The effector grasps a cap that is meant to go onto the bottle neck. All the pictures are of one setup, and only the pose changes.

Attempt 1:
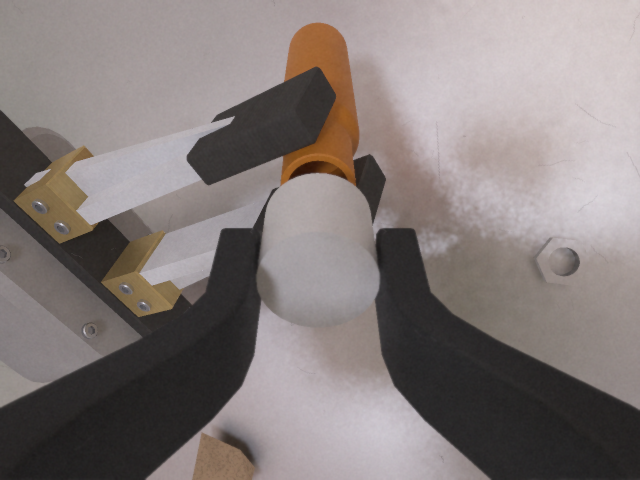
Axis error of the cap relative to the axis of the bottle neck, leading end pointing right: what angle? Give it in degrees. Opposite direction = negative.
0.0

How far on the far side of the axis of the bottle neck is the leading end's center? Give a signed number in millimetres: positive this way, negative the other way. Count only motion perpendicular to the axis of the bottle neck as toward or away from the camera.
0.0

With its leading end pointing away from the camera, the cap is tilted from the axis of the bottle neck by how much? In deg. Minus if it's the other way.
0.0

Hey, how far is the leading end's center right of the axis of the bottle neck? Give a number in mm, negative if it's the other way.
0.0

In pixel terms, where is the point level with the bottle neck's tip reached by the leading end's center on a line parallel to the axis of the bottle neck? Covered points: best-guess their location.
(318, 188)

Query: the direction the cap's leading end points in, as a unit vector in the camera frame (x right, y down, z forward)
[0.00, -0.59, 0.81]

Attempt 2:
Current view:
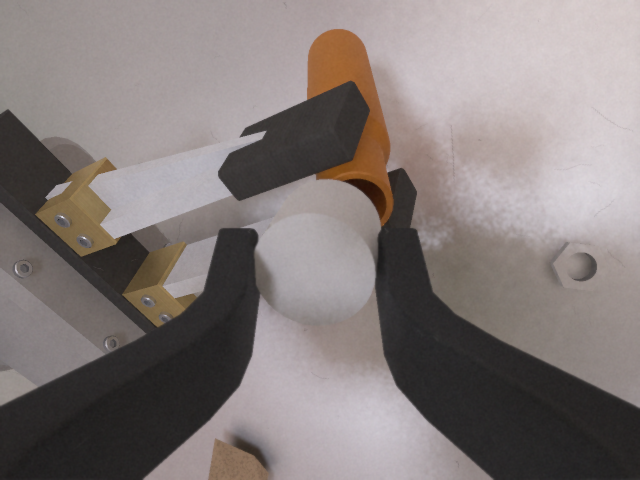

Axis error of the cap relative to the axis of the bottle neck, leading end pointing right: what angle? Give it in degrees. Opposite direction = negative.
8.0

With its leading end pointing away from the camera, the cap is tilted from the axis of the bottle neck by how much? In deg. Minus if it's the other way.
13.7

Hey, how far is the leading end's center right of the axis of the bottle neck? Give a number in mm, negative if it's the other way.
-5.6

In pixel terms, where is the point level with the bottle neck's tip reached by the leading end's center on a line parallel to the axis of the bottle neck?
(327, 206)

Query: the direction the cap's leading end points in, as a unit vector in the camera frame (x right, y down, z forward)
[0.15, -0.39, 0.91]

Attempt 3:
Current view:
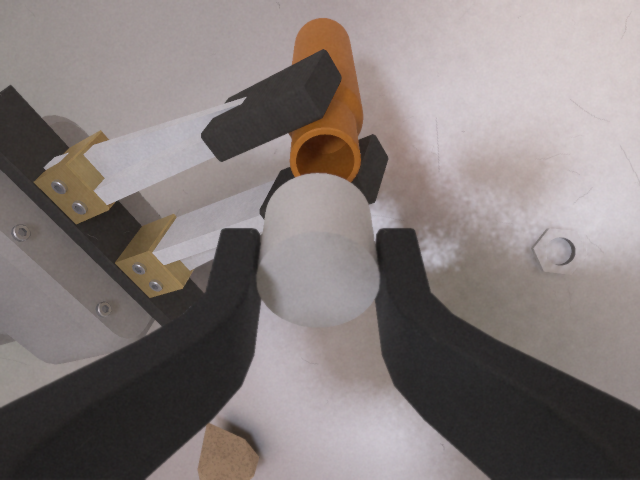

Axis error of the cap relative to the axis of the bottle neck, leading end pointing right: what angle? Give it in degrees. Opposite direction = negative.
0.0

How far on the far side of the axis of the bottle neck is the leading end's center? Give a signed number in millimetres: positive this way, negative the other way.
1.5

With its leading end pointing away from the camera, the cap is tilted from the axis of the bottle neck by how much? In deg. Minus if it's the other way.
-1.2

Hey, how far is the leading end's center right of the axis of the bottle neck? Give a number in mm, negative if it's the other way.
-1.6

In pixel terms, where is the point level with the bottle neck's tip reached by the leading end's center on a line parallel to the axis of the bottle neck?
(318, 168)

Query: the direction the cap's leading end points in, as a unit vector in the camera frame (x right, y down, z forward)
[0.00, -0.59, 0.81]

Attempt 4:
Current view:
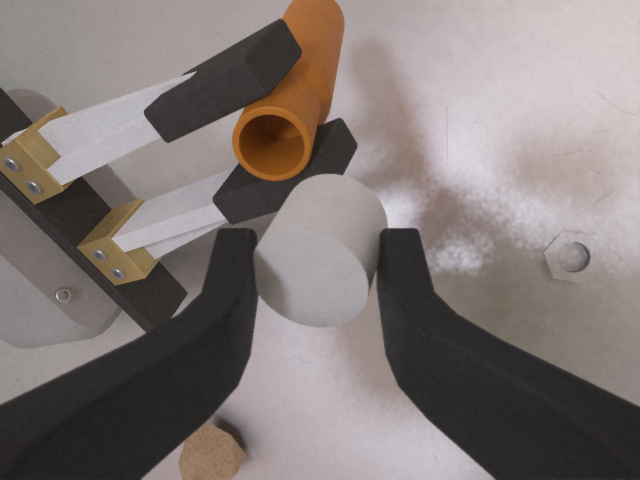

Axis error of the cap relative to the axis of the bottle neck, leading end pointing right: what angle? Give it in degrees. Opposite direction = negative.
10.4

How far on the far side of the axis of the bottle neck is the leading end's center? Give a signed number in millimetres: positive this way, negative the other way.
7.4

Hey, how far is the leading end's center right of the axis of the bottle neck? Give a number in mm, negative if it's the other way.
15.3

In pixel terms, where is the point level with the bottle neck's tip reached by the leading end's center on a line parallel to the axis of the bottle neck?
(338, 194)

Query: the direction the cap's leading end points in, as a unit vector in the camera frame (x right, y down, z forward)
[0.26, -0.56, 0.79]

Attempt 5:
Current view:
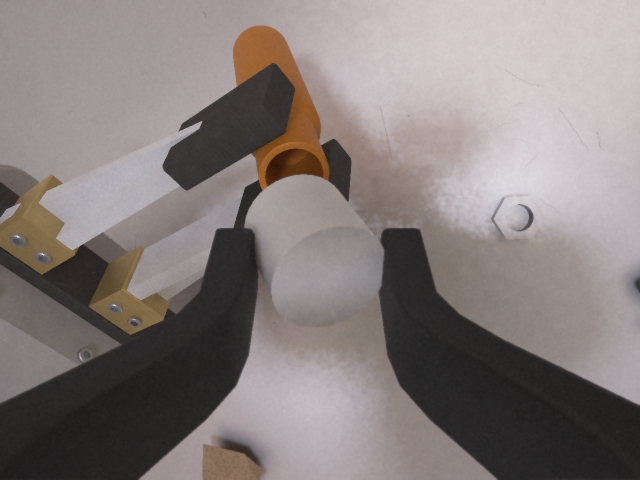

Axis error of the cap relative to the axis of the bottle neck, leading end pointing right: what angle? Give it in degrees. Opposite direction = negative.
-9.9

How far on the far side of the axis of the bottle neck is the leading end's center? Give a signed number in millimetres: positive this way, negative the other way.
-1.2

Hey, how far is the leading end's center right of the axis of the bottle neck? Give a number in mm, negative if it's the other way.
-2.1

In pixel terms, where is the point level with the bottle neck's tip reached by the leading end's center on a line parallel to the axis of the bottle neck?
(284, 173)

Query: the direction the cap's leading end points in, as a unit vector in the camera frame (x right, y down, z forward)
[-0.33, -0.53, 0.78]

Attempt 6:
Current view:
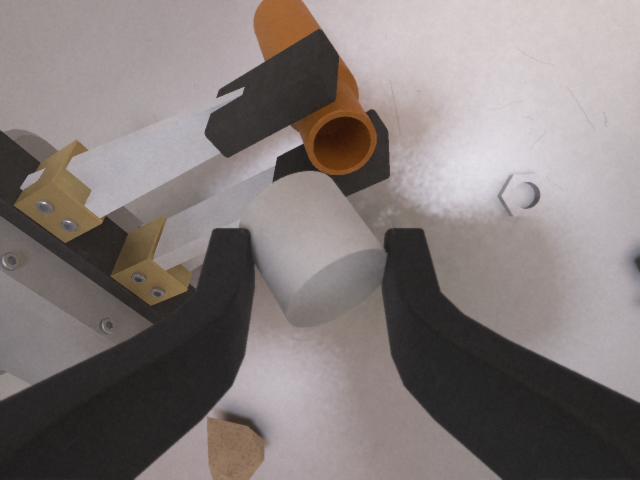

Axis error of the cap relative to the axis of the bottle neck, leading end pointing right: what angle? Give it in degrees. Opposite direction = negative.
-12.5

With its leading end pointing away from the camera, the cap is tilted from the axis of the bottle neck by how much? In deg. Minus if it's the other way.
-21.4

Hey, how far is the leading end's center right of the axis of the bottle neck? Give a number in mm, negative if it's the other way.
-15.1

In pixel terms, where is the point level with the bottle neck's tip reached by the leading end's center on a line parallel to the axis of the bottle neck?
(272, 154)

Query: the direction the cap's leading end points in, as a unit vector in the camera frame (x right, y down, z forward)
[-0.48, -0.72, 0.49]
